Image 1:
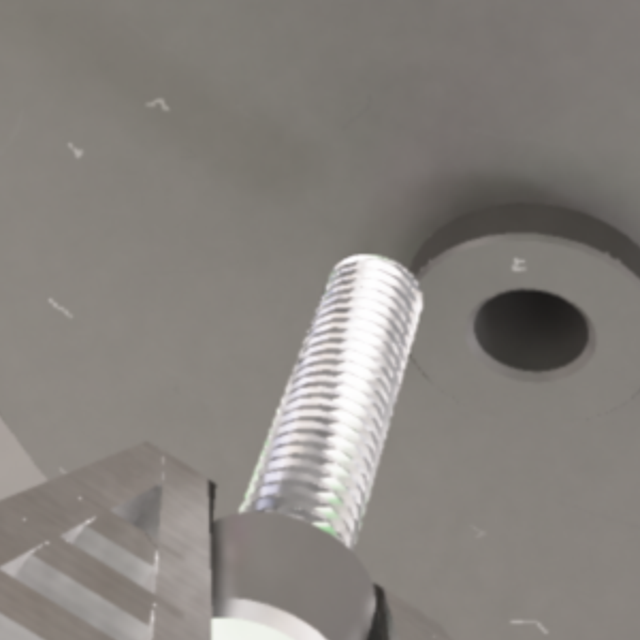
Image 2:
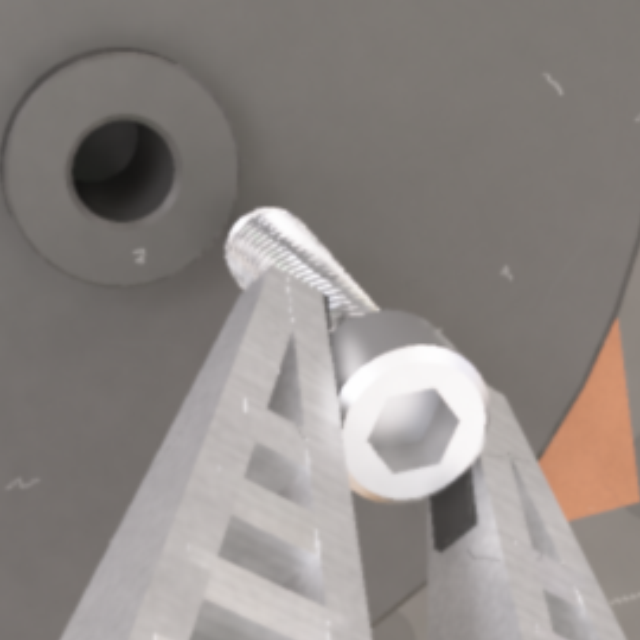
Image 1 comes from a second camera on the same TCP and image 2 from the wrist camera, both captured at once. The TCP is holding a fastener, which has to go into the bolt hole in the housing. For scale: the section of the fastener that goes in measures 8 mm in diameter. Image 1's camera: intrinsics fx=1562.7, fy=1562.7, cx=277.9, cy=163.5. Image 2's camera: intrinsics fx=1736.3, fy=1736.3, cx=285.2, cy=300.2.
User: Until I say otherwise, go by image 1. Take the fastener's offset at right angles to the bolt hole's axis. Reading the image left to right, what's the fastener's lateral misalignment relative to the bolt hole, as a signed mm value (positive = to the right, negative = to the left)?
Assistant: -13.0 mm
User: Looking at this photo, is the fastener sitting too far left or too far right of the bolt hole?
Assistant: It's sitting too far left.
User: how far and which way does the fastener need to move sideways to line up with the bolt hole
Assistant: 13.0 mm right
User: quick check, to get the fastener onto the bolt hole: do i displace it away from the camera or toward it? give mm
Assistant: away from the camera, 5.5 mm
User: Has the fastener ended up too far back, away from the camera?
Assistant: No
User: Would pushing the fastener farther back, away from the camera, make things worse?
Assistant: No
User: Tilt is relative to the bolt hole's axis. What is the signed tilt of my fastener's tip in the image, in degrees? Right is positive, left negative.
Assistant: 3°
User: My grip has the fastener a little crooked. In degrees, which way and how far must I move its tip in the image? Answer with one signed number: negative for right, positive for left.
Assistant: 3°
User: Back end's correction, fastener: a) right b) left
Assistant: a
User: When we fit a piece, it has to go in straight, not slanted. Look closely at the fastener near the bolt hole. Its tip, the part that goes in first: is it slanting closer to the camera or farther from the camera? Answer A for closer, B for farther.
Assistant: B
